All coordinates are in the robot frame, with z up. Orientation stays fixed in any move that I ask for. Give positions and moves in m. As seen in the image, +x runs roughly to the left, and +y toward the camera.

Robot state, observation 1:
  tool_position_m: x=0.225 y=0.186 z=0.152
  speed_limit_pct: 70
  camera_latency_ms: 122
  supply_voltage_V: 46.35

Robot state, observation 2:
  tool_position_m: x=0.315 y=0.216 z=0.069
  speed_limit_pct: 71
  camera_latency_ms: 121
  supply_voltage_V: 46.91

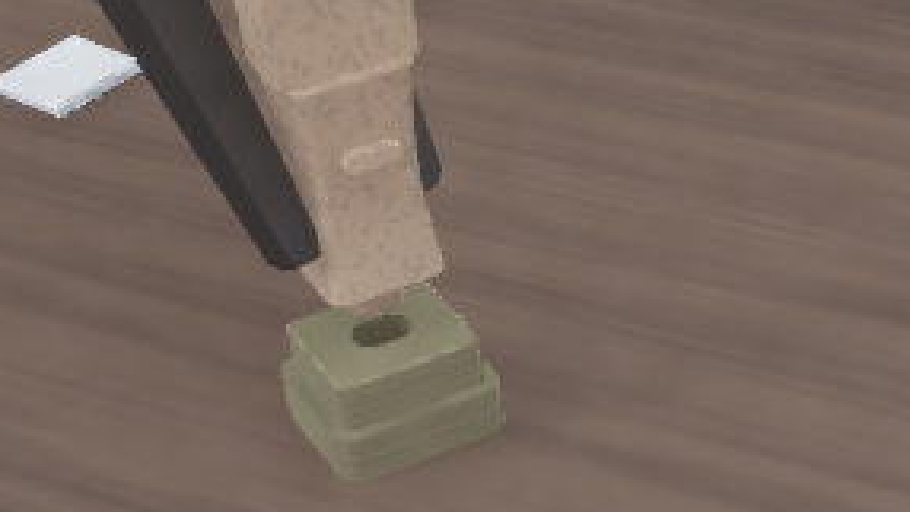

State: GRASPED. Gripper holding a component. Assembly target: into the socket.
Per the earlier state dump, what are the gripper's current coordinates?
x=0.315 y=0.216 z=0.069
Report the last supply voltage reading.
46.91 V
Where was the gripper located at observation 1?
x=0.225 y=0.186 z=0.152
